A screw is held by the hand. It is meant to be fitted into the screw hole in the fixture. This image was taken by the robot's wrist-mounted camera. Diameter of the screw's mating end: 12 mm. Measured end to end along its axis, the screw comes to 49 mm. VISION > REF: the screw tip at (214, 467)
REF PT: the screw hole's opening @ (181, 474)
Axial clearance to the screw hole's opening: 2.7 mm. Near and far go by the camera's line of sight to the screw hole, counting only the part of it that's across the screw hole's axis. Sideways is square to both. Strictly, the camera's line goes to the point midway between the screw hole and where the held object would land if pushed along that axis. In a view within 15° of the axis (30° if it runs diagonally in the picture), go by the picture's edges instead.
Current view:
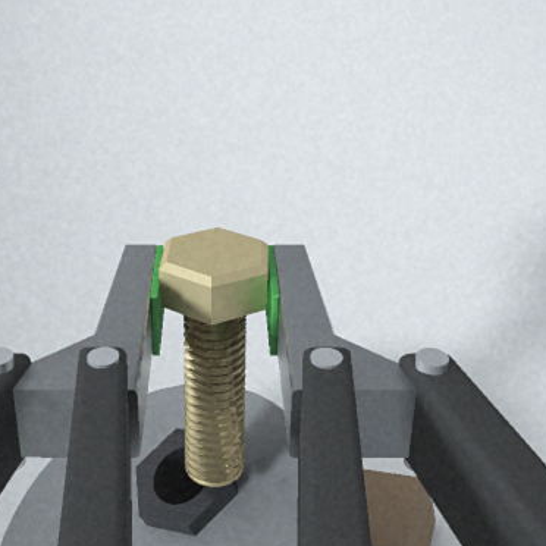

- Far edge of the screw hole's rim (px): (166, 455)
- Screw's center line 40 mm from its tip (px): (214, 296)
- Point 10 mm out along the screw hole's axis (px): (161, 450)
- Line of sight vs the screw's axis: 48 degrees
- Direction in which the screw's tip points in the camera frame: [0.00, 0.90, 0.43]
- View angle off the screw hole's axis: 39 degrees
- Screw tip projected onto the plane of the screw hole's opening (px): (219, 473)
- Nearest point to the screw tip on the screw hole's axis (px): (176, 468)
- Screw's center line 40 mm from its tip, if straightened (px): (124, 351)

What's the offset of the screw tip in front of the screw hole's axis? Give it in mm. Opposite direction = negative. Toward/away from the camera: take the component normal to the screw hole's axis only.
6

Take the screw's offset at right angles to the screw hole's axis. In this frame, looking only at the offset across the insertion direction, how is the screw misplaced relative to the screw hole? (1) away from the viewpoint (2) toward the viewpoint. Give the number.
2

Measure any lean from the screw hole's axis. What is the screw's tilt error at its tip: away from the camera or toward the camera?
The tip is off by 2° toward the camera.

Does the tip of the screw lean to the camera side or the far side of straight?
It leans to the camera side, by 2°.

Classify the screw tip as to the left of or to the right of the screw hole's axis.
Right

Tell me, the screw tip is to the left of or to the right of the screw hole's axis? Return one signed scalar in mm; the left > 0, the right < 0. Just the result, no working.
-6
